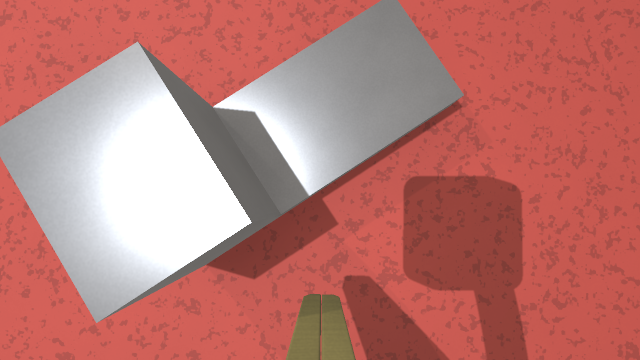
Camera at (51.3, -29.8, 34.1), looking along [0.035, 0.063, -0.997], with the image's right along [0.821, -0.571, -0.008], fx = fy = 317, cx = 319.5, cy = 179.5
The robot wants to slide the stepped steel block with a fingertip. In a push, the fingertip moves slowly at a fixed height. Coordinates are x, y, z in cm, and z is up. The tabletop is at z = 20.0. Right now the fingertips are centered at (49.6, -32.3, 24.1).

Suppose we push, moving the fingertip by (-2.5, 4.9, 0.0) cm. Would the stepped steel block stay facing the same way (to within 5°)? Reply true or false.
false

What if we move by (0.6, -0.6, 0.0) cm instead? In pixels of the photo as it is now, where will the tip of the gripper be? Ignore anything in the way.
(348, 304)

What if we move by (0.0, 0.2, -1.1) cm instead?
(317, 285)

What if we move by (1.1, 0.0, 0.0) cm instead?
(350, 280)

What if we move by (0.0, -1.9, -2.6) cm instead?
(349, 321)
